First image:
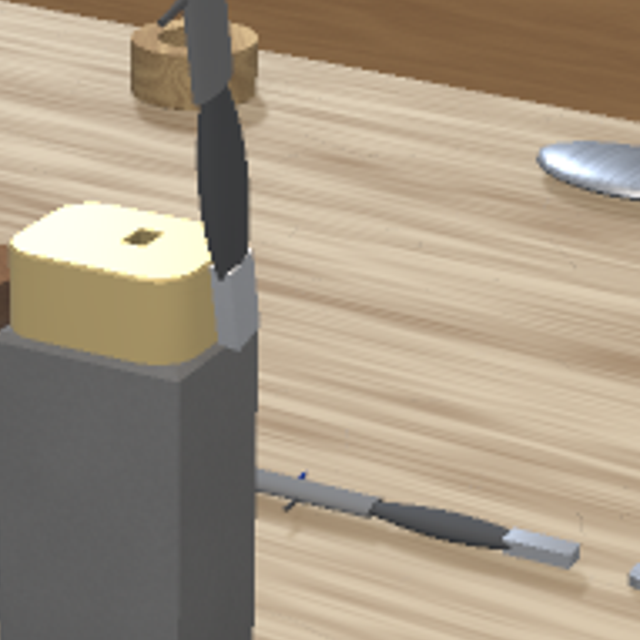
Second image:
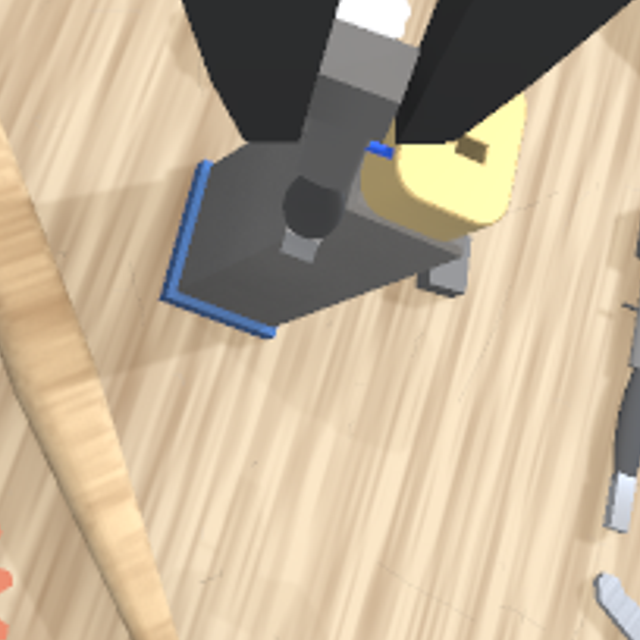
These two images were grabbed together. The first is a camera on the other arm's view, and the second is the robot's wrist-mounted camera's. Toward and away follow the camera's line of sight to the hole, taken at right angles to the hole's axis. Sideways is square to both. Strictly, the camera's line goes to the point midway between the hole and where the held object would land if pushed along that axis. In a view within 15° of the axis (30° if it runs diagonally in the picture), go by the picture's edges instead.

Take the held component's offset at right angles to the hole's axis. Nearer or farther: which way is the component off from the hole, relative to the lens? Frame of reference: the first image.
Nearer
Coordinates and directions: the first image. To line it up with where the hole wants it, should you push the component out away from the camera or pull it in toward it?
Push out
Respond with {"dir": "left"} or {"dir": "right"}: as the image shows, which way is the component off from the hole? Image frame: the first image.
{"dir": "right"}
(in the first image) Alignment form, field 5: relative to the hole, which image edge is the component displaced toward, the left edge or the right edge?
Right edge
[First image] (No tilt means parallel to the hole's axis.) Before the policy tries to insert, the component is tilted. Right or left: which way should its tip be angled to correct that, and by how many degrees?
Left, 5 degrees
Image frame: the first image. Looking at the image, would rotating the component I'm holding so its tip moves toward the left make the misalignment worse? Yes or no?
No
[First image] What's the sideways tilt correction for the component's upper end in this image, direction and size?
Right, 5°
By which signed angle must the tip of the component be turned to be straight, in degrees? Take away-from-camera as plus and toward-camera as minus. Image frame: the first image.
-21°
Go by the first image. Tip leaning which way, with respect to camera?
Away from the camera.
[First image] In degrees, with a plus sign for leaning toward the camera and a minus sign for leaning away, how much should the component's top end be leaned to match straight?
-21°
